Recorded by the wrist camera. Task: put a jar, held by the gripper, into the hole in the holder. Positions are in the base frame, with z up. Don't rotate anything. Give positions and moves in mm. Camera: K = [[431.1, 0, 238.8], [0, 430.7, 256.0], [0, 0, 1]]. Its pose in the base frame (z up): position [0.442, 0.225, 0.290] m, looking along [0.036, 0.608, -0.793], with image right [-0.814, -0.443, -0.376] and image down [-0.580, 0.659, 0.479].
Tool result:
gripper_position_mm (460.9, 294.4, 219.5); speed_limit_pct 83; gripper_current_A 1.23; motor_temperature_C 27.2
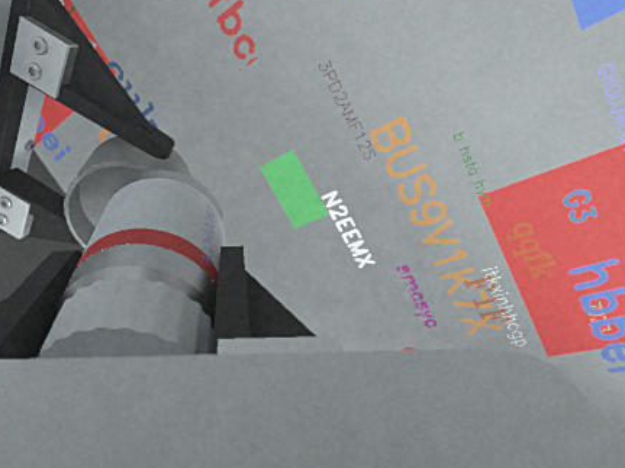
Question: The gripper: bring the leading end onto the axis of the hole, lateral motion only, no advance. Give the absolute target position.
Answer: (469.3, 312.0, 225.2)
